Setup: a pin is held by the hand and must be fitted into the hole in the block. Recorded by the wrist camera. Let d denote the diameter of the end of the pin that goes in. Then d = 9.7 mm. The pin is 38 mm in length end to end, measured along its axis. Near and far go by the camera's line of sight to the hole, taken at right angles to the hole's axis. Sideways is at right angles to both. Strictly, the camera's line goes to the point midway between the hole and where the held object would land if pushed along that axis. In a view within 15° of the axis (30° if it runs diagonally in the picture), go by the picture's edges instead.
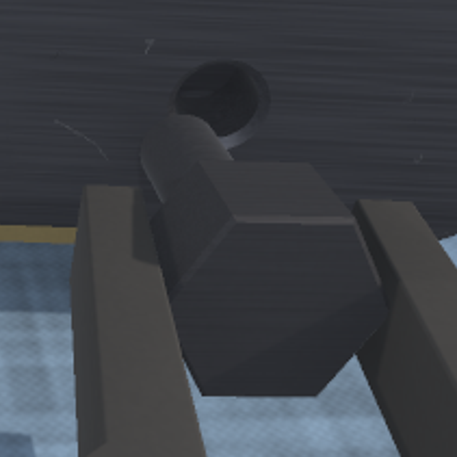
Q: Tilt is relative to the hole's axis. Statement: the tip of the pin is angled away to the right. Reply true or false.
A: false
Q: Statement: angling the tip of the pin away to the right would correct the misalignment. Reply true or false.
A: true
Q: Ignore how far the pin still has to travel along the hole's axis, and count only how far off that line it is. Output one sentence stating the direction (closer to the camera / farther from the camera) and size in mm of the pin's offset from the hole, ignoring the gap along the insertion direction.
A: The pin is 2 mm farther from the camera.
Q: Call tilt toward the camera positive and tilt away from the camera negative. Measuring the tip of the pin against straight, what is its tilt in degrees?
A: -4°
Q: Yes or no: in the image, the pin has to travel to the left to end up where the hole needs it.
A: No
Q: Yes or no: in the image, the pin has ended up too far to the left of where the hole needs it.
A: Yes
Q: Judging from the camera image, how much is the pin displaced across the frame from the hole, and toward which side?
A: 7 mm toward the left
